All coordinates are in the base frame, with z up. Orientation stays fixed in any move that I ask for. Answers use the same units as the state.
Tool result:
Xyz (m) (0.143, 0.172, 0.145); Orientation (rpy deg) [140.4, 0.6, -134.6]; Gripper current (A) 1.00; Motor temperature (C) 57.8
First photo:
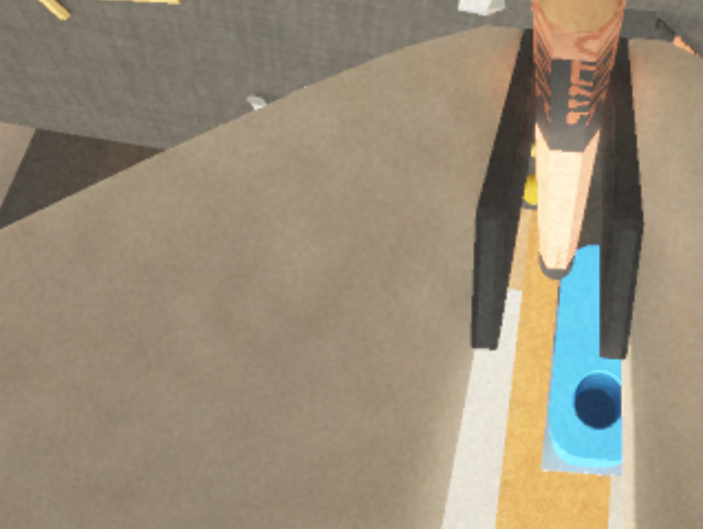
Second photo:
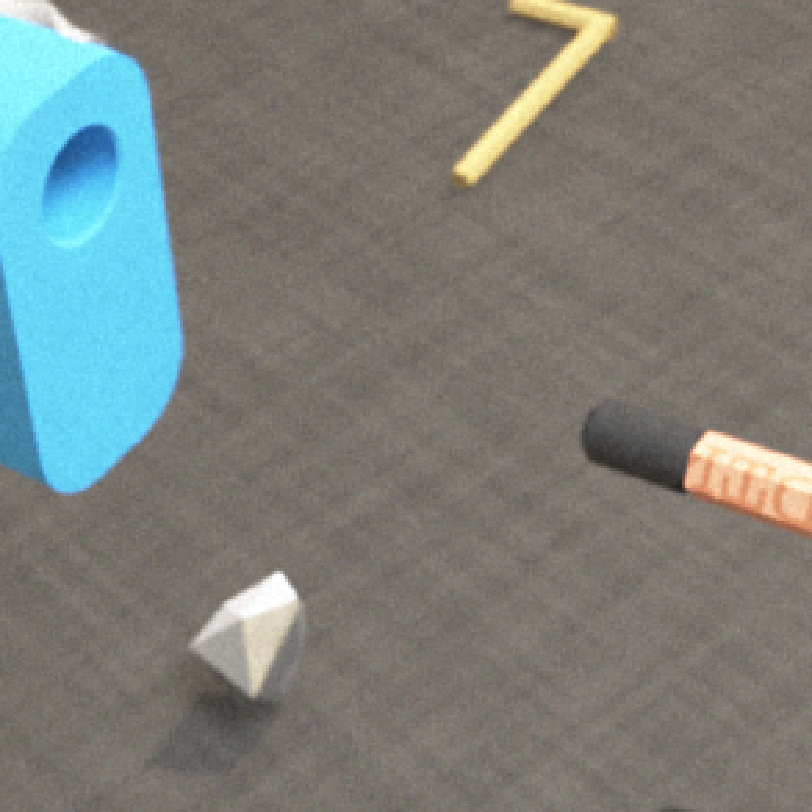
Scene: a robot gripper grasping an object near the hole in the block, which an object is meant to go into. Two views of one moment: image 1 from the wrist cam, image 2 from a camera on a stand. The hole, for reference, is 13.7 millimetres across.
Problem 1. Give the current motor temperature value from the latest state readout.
57.8 C
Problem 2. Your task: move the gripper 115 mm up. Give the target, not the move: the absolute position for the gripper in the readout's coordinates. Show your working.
Now at (0.143, 0.172, 0.145)
Move by (0.000, 0.000, 0.115)
x: 0.143 + 0.000 = 0.143
y: 0.172 + 0.000 = 0.172
z: 0.145 + 0.115 = 0.260
So: (0.143, 0.172, 0.260)
